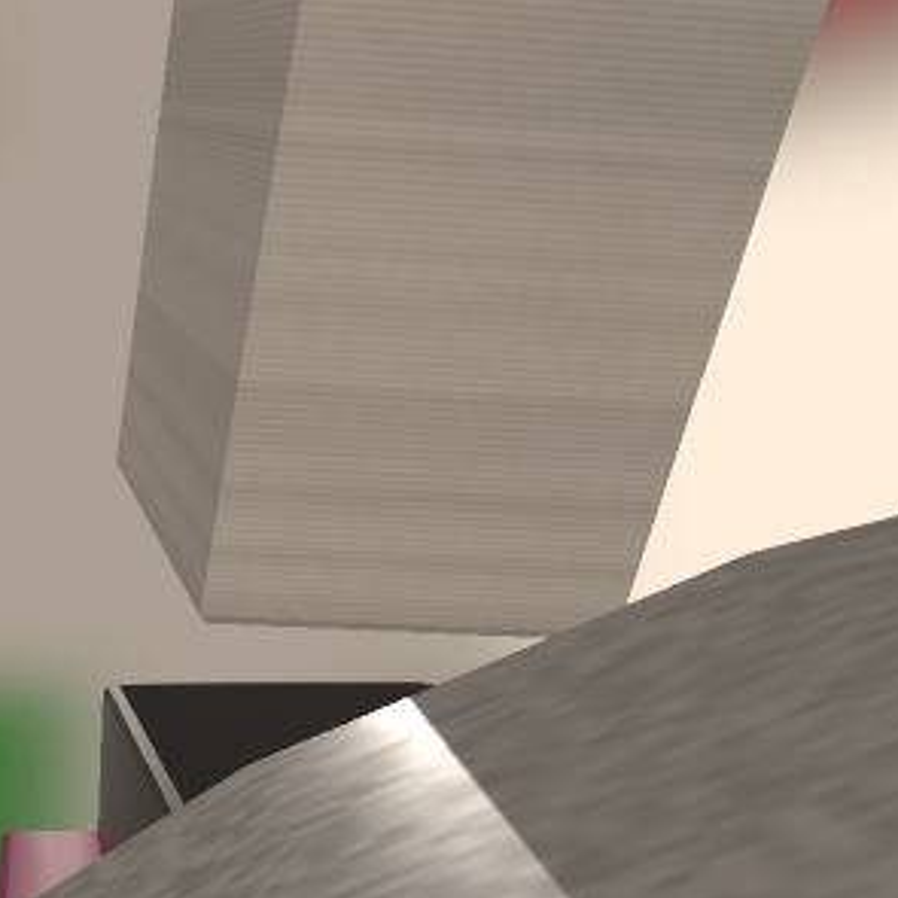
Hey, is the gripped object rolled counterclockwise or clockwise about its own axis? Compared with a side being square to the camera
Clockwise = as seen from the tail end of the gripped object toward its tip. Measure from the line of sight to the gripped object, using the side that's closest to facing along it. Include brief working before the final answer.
Across its tip, its midline runs from [160, 537] to [487, 553]
Square to the camera, that would run from [160, 520] to [501, 572]
So it's rolled about 20° counterclockwise
Answer: counterclockwise
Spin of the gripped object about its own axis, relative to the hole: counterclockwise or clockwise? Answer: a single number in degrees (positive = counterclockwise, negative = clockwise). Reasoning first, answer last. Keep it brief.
Across its tip, its midline runs from [160, 537] to [487, 553]
Matched to the hole, that would run from [159, 535] to [489, 554]
So it's rolled about 2° counterclockwise
Answer: +2
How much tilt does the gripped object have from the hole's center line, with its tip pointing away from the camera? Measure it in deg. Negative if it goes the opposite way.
+10
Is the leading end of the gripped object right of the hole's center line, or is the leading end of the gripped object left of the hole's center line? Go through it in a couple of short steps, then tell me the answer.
Tip at [325, 545], hole at [330, 741]
Gap along the axis ≈ 12.9 mm
Pushed straight in, it lands at [307, 746]
Its miss has a component of 23.0 px left
Scale that way ≈ 16.1 px/mm
Offset = 23.0 / 16.1 = 1.4 mm
Answer: left
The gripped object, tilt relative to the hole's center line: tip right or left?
left
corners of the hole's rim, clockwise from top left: [118, 684], [426, 684], [633, 823], [194, 823]
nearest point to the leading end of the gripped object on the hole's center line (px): [349, 542]
